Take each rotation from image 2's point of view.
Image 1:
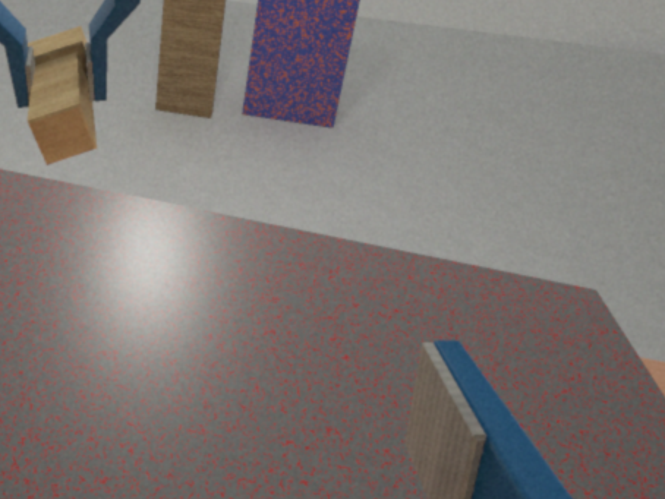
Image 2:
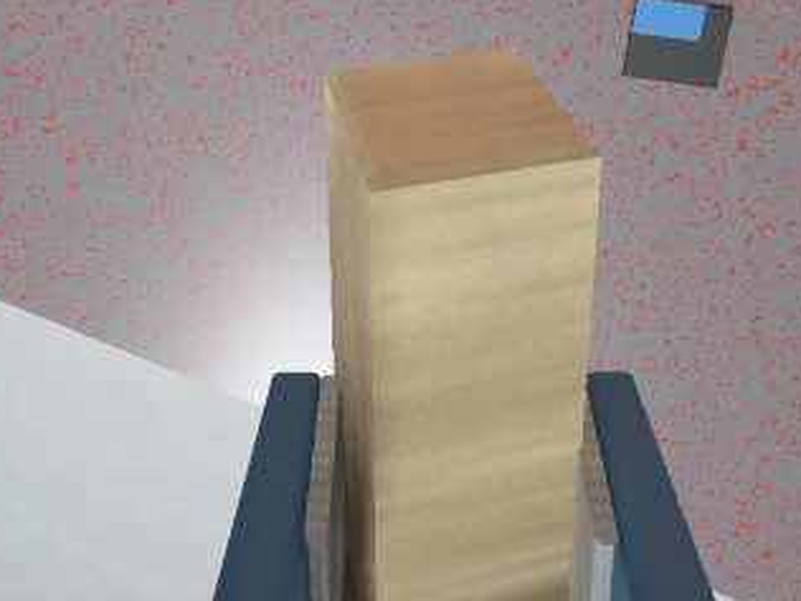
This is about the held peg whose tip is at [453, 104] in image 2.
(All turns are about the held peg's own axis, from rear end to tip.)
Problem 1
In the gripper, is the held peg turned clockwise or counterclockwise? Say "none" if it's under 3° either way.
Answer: counterclockwise

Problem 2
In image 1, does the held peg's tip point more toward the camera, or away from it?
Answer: toward

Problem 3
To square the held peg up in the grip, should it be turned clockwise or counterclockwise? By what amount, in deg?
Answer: clockwise, 15°
